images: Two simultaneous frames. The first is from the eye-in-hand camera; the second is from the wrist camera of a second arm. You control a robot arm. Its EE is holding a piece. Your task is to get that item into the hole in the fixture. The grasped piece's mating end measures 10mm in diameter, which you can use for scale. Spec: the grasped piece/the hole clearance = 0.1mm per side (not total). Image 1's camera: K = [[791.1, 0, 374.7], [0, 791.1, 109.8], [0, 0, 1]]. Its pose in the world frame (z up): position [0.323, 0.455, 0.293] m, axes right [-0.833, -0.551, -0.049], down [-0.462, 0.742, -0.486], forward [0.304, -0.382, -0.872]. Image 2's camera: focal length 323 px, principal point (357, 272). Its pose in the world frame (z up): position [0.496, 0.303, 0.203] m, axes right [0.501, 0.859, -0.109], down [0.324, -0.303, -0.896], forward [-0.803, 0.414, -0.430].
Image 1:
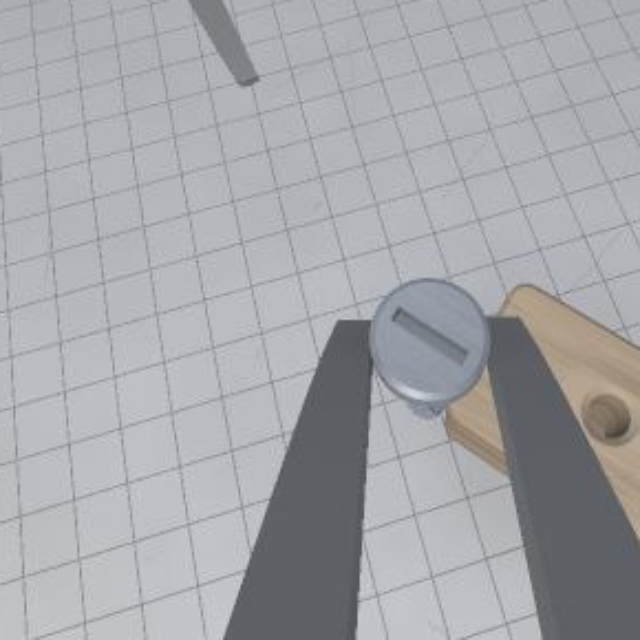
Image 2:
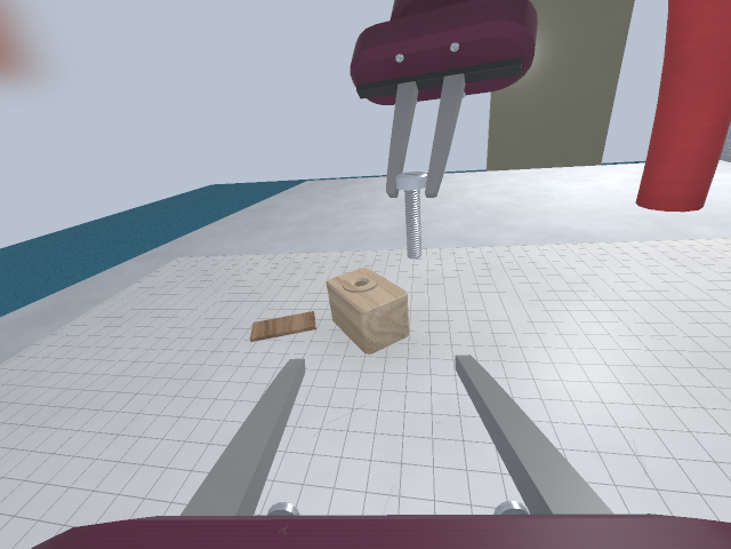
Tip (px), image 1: (427, 395)
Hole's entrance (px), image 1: (610, 414)
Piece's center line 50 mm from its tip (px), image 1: (429, 341)
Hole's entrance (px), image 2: (360, 281)
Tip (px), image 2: (414, 256)
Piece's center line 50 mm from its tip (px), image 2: (411, 181)
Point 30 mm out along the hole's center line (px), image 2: (355, 245)
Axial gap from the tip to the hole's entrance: 25.6 mm
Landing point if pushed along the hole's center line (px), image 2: (415, 289)
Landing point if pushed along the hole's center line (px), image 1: (426, 413)
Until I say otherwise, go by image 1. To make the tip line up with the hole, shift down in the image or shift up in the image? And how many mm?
Down, 0.6 mm
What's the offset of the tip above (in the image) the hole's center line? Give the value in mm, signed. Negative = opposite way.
0.6
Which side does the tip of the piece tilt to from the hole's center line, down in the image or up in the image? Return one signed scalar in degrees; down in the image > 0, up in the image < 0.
0
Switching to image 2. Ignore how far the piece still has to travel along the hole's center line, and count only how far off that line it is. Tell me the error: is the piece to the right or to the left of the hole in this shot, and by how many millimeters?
To the right, 40.4 millimeters
